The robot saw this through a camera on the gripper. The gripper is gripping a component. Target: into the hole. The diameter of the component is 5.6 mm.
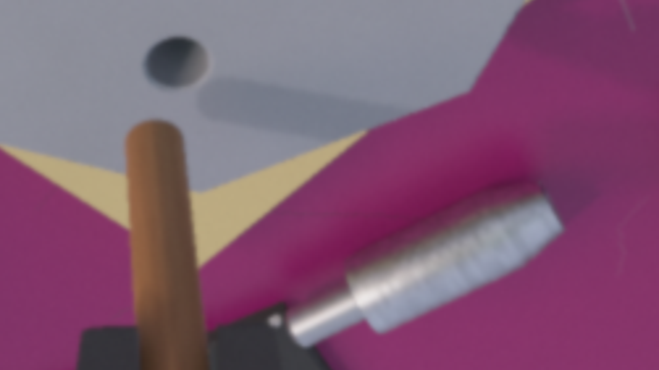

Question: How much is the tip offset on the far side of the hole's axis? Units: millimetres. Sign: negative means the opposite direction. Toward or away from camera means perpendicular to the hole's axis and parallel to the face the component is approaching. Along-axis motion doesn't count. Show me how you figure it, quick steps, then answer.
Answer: Tip at [154, 139], hole at [178, 64]
Gap along the axis ≈ 7.9 mm
Pushed straight in, it lands at [150, 87]
Its miss has a component of 19.7 px away from the camera
Scale that way ≈ 8.17 px/mm
Offset = 19.7 / 8.17 = 2.4 mm
Answer: 2.4
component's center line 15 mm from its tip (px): [164, 258]
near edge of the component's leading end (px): [151, 117]
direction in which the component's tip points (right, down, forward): [-0.06, -0.56, 0.83]
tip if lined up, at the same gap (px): [183, 116]
